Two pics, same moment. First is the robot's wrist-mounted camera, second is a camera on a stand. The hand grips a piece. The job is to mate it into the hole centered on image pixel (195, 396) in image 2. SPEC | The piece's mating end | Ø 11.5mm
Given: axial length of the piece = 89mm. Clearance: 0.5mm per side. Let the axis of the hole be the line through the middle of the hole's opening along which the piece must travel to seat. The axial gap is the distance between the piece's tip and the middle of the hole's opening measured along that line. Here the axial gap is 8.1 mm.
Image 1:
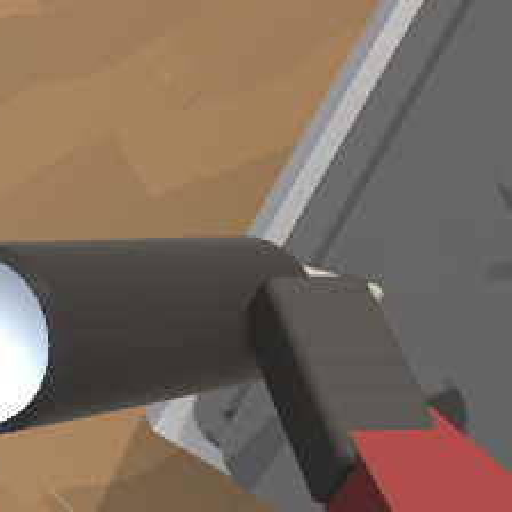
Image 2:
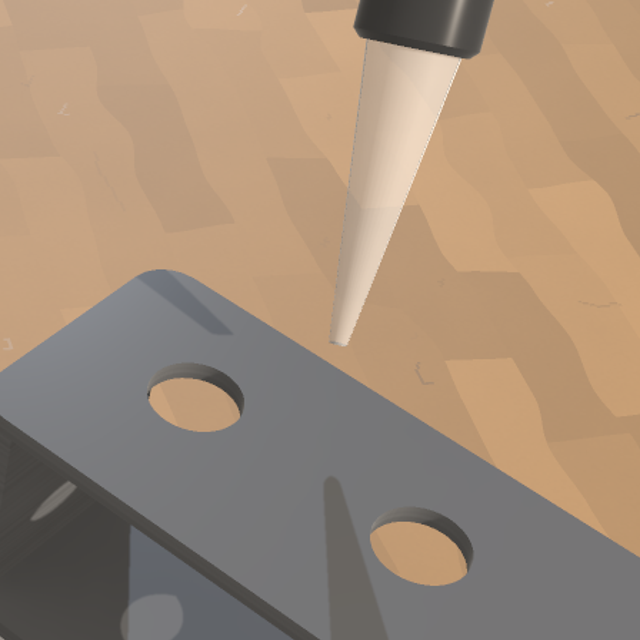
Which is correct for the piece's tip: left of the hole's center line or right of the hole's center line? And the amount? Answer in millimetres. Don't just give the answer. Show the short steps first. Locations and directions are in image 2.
Tip at [337, 343], hole at [195, 396]
Gap along the axis ≈ 8.1 mm
Pushed straight in, it lands at [322, 390]
Its miss has a component of 119.5 px right
Scale that way ≈ 7.88 px/mm
Offset = 119.5 / 7.88 = 15.2 mm
Final answer: 15.2 mm right
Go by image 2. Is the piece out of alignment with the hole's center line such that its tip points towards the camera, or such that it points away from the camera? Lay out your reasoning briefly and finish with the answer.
If it were straight, the piece would be seen about 50° from end-on
It's seen about 81° from end-on
Its back end leans 81 - 50 = 31° away from the camera, so its tip points towards the camera
Final answer: towards
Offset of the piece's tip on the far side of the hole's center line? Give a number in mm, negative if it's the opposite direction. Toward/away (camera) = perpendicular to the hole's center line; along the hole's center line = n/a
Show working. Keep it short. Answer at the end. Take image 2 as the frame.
Image 2: tip at [337, 343], hole at [195, 396]
Image 1: tip at [372, 293], hole at [418, 414]
Let g be the gap along the axis, d the offset away from image 2's camera, and s the offset to the right in image 2
s ≈ 15.2 mm
In image 2 it looks 10.7 mm out along the axis: 0.74 g + 0.68 d - 0.03 s = 10.7
In image 1 it looks -10.7 mm out along the axis: 0.26 g - 0.88 d - 0.4 s = -10.7
Solving: g = 8.1 mm, d = 7.6 mm
Final answer: +7.6
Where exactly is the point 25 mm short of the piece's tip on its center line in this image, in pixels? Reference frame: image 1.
[293, 302]
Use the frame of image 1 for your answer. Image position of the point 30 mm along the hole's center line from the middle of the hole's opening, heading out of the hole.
[492, 455]
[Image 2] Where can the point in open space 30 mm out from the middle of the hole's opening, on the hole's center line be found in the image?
[244, 209]
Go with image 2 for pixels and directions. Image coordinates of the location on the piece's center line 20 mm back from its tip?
[378, 185]
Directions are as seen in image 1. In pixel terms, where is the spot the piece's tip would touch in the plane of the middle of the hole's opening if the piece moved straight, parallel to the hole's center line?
[358, 289]
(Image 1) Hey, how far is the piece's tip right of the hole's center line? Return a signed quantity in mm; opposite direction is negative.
-6.3
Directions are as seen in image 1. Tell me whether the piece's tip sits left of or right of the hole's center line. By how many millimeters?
6.3 mm left
